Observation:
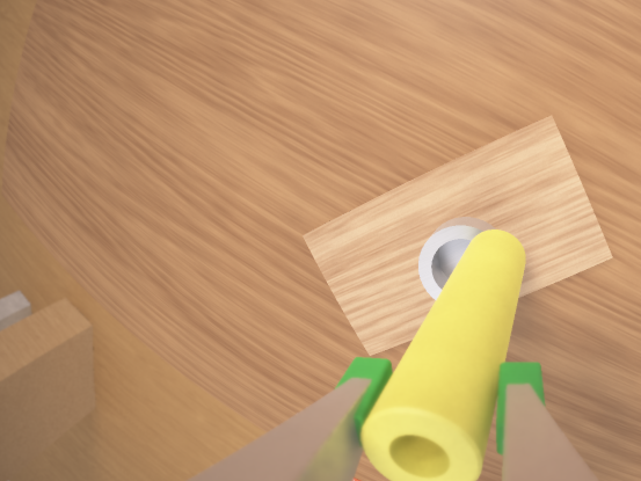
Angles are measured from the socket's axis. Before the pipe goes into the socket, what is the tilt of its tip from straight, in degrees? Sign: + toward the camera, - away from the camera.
+4°

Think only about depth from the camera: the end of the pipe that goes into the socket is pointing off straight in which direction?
Toward the camera

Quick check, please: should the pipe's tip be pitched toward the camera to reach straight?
No

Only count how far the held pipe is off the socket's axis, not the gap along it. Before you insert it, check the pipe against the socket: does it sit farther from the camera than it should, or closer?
Closer

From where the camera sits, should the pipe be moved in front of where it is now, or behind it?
behind

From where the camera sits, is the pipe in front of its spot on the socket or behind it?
in front

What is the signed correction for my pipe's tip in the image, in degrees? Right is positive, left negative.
-3°

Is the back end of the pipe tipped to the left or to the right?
left

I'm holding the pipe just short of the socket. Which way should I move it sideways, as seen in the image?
Left.
